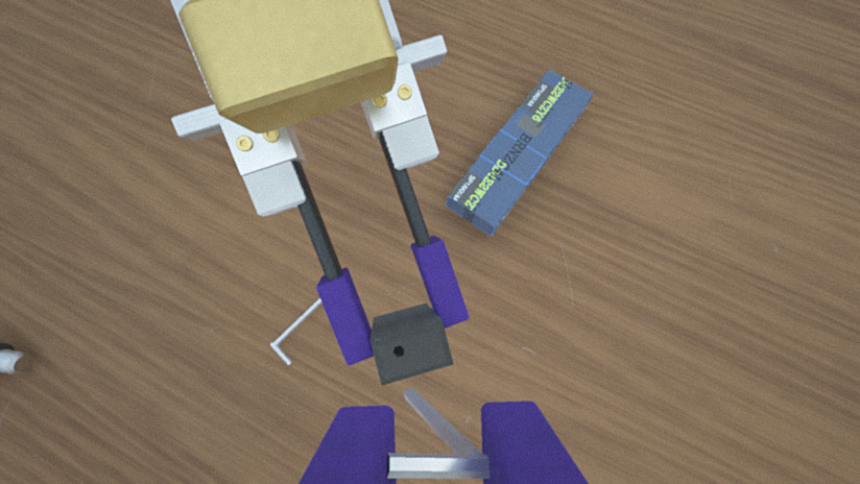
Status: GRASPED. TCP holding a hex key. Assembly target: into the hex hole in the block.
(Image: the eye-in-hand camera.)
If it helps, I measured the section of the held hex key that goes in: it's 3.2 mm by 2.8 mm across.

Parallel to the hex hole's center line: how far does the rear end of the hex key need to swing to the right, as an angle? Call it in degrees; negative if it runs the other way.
-11
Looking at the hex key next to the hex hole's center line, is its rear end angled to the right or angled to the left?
Right
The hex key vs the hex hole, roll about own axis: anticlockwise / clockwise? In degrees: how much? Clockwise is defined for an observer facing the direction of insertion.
Clockwise, 23 degrees
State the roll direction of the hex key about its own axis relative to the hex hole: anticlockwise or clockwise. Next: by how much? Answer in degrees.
Clockwise, 23 degrees
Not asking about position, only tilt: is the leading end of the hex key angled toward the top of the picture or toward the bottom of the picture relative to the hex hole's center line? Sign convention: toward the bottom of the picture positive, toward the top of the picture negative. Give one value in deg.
3
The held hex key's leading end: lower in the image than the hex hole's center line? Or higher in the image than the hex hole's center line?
Lower
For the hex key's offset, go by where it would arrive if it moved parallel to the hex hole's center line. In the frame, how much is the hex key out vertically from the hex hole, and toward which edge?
5.7 mm, toward the bottom edge
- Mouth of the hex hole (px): [399, 351]
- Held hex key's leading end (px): [409, 393]
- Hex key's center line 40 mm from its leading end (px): [474, 460]
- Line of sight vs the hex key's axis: 21 degrees
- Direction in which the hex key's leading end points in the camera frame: [-0.31, 0.09, 0.95]
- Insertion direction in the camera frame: [-0.12, 0.04, 0.99]
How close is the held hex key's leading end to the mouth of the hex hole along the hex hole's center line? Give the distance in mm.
Can't tell exactly when looking along the axis: about 18 to 32 mm. A look from the side would settle it.
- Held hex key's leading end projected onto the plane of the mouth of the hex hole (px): [404, 369]
